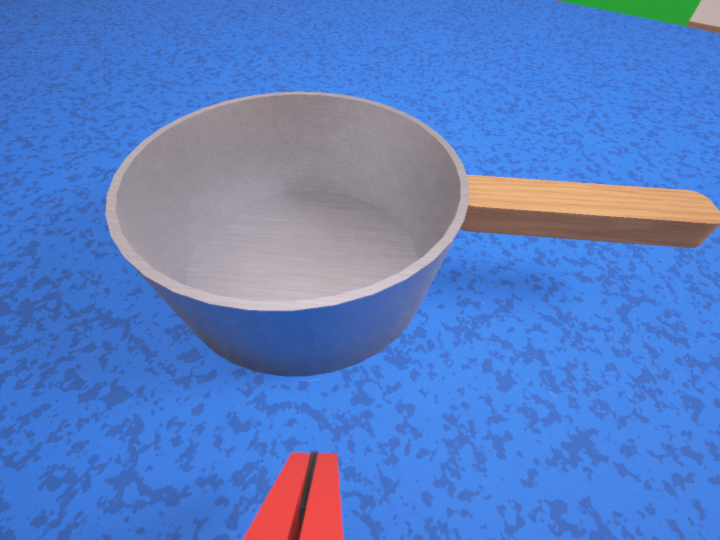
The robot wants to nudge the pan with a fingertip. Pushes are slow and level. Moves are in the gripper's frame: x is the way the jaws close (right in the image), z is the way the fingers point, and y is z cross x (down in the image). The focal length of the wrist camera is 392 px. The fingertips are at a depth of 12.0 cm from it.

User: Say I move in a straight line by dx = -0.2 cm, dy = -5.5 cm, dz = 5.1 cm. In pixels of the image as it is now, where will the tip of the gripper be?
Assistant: [322, 276]

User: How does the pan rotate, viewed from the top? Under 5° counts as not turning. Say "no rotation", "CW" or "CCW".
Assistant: no rotation

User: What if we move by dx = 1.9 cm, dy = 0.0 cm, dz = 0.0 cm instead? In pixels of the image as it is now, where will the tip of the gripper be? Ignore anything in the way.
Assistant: [375, 464]
